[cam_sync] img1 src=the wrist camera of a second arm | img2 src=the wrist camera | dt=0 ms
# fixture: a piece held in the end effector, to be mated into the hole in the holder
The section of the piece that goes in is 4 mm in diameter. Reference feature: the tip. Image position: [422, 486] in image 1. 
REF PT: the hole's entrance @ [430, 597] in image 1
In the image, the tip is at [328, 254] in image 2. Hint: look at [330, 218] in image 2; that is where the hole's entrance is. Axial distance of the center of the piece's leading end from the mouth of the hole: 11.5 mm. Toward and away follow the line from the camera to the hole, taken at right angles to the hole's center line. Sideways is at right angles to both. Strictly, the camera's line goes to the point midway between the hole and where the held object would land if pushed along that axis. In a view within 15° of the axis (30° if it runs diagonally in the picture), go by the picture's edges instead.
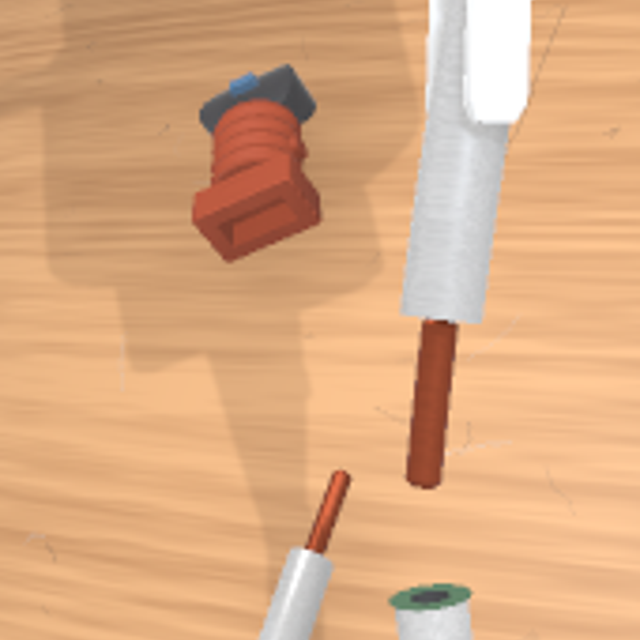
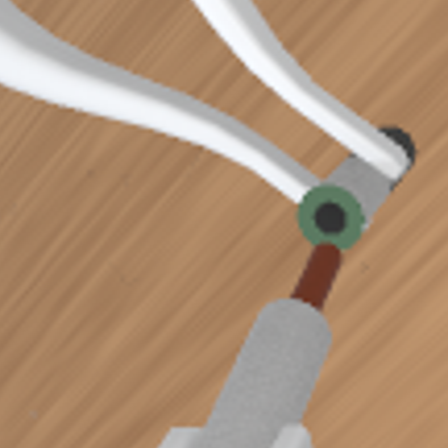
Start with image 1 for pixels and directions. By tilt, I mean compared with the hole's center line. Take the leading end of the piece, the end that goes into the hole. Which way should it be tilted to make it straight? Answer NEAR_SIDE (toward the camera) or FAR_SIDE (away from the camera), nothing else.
FAR_SIDE
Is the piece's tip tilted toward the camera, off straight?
Yes.
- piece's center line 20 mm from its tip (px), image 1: [443, 299]
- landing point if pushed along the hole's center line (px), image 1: [434, 589]
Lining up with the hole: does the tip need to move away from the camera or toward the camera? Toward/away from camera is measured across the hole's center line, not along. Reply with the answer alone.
toward
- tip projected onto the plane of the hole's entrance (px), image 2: [350, 227]
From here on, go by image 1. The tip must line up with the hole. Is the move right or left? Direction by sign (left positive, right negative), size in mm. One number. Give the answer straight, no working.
0.5
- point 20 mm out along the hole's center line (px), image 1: [410, 412]
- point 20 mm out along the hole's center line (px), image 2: [288, 266]
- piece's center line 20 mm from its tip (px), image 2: [289, 341]
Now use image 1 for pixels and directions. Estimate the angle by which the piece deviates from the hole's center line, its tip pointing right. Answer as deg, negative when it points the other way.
-11
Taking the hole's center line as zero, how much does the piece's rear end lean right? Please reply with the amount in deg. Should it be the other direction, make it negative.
11
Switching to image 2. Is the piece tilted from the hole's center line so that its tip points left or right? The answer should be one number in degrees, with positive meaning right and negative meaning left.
0
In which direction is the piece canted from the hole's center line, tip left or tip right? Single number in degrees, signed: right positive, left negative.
0
